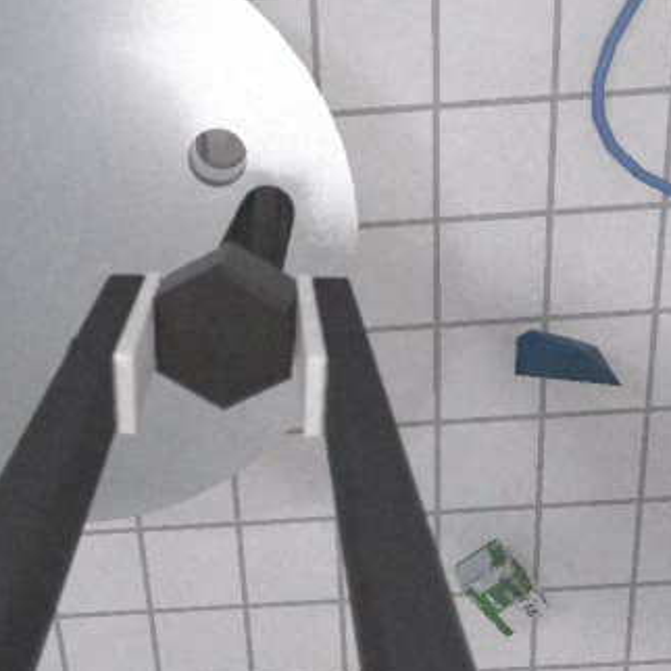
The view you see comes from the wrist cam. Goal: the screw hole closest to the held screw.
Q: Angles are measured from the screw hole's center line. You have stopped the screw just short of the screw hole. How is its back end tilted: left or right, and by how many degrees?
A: Left, 6°

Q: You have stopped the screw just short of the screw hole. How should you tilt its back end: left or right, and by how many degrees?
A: Right, 6°

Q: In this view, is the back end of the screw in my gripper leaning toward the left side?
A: Yes

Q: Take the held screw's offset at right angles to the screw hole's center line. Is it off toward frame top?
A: No

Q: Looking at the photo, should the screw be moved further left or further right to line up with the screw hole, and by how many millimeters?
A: Further left, 11.1 mm
